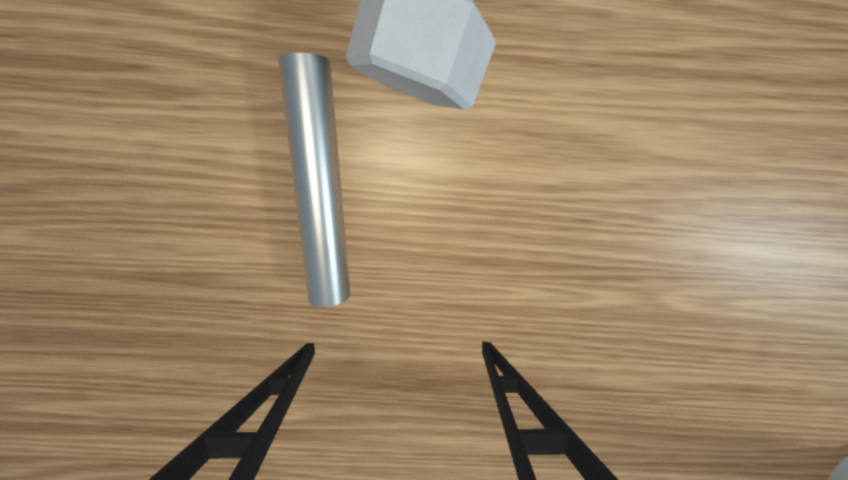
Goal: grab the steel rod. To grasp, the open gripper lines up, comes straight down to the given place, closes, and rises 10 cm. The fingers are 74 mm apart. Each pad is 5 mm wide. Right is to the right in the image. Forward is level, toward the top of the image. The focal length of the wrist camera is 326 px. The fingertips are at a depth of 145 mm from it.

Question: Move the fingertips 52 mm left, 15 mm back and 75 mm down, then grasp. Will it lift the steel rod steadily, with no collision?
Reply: No
